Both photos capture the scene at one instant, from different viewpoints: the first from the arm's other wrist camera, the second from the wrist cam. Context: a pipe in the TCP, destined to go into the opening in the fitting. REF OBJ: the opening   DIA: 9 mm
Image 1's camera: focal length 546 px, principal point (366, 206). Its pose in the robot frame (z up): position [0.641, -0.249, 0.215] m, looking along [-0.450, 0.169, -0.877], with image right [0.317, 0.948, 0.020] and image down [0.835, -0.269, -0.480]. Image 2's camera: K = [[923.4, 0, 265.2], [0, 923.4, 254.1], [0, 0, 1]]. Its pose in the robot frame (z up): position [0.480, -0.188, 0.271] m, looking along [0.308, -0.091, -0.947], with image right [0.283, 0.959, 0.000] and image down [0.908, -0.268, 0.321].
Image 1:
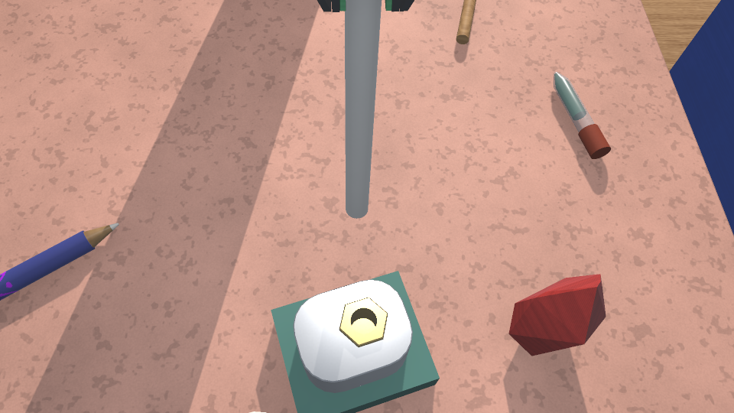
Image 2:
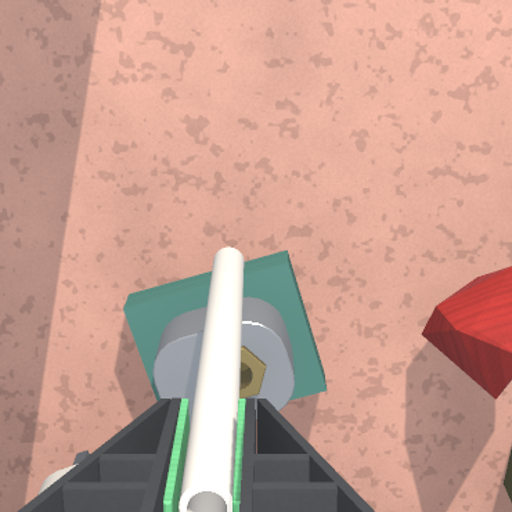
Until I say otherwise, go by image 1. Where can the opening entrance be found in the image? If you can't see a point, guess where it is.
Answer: (363, 320)
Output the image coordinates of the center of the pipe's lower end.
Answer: (356, 208)
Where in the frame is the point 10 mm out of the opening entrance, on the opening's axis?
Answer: (364, 311)
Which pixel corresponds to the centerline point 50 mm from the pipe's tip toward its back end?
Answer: (359, 118)
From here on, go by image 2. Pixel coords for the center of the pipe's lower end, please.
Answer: (228, 261)
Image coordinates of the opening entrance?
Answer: (236, 375)
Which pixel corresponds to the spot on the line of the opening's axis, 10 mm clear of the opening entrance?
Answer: (235, 391)
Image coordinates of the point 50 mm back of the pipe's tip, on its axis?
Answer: (222, 333)
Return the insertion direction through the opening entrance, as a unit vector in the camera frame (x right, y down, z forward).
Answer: [0.00, -0.32, 0.95]
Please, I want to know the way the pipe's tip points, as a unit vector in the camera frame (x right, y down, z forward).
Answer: [-0.01, -0.29, 0.96]
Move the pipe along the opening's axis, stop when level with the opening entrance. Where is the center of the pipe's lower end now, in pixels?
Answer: (230, 249)
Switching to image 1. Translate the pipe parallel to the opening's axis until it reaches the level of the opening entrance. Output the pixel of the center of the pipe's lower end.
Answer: (356, 221)
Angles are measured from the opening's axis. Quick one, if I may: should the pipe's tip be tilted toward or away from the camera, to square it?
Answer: Away
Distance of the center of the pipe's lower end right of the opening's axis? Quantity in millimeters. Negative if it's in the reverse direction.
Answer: -3.4
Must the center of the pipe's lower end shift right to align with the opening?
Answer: yes
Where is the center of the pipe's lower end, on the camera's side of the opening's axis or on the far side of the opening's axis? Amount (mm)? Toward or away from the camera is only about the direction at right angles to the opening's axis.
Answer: far side, 37.6 mm
